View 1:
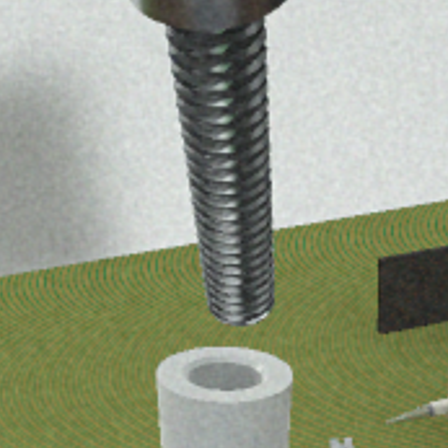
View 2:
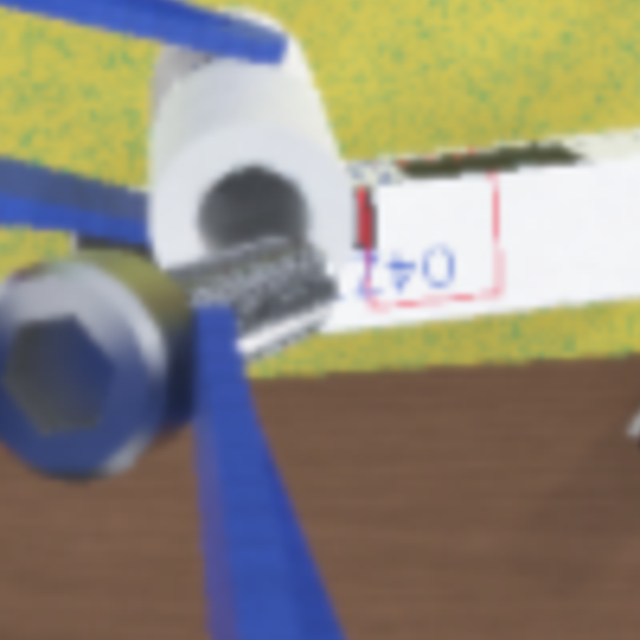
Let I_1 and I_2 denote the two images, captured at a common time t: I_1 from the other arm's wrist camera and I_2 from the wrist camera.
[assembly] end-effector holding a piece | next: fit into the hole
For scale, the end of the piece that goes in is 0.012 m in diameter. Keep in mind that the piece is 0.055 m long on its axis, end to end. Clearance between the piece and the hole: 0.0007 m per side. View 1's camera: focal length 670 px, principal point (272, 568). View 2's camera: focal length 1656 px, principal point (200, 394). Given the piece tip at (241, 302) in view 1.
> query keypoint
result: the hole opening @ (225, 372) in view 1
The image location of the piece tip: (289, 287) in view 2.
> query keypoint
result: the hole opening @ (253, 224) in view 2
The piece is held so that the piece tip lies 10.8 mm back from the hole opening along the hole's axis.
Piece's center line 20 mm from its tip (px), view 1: (231, 196)
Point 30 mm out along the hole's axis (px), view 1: (224, 178)
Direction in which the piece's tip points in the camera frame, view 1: [0.03, 0.40, 0.92]
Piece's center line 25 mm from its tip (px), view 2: (202, 320)
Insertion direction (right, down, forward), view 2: [-0.03, -0.41, 0.91]
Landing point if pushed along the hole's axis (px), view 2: (282, 254)
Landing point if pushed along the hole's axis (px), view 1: (240, 363)

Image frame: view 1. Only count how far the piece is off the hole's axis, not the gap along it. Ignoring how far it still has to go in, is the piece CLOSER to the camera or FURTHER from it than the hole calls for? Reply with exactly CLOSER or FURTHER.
FURTHER

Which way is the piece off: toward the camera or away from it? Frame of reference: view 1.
Away from the camera, 4 mm.

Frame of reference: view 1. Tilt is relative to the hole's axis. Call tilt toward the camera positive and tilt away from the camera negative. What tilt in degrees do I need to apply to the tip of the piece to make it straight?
+27°

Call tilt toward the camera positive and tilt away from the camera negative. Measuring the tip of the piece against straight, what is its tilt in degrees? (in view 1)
-27°

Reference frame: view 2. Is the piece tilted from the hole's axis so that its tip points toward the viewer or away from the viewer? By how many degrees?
Away, 17°
